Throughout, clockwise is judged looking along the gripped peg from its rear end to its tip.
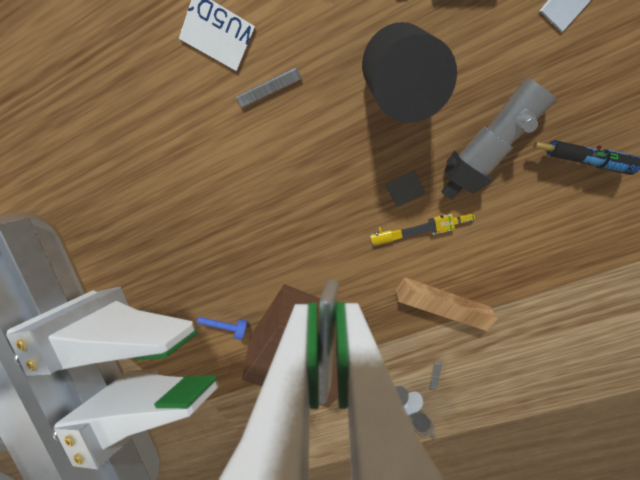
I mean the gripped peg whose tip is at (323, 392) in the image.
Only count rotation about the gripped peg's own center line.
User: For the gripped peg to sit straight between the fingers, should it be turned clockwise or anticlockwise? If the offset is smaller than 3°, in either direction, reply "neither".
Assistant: anticlockwise
